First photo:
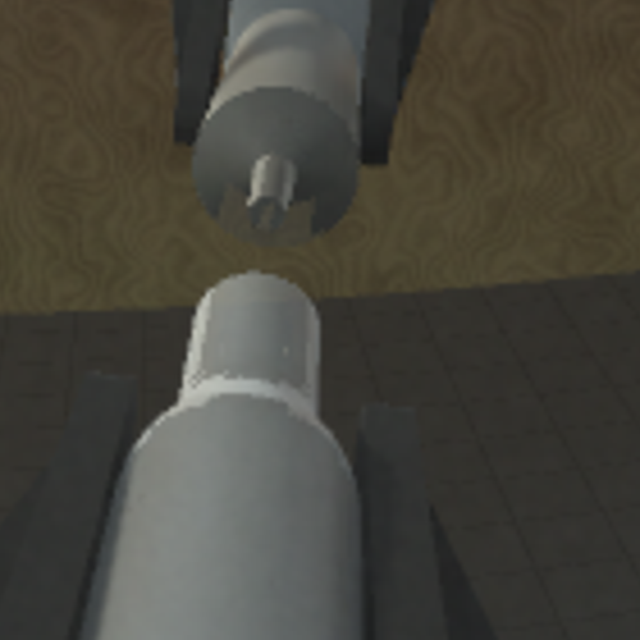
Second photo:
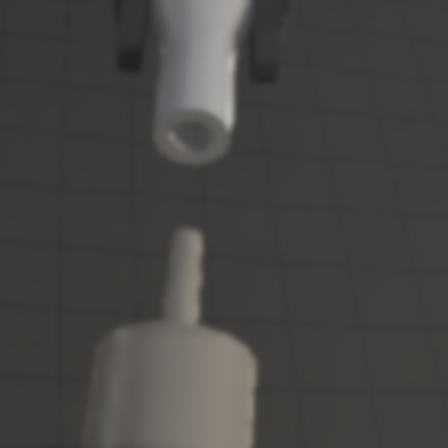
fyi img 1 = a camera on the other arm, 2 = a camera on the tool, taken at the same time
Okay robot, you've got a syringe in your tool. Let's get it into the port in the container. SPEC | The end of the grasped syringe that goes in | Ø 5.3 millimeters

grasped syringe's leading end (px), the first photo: [267, 213]
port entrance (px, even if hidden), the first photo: [256, 328]
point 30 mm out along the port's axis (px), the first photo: [269, 214]
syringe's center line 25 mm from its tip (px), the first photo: [277, 159]
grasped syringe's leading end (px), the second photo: [187, 237]
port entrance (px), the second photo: [192, 136]
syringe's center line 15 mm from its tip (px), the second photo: [178, 326]
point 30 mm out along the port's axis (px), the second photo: [182, 281]
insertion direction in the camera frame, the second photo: [0.05, -0.66, 0.75]
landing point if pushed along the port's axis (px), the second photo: [194, 125]
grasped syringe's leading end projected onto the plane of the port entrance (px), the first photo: [256, 305]

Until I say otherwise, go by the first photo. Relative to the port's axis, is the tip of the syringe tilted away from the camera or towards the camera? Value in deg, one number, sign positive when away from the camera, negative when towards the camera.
-6

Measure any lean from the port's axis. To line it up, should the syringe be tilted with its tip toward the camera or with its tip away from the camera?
Tilt it 6° with its tip away from the camera.

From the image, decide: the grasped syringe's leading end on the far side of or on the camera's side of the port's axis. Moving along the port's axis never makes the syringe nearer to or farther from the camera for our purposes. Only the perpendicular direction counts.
camera's side

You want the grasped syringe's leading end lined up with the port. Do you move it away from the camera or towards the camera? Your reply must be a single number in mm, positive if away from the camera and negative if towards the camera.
+2.7

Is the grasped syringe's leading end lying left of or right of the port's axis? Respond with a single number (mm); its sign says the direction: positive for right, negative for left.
-0.3

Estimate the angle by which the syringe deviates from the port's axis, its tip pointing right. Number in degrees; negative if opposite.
-1
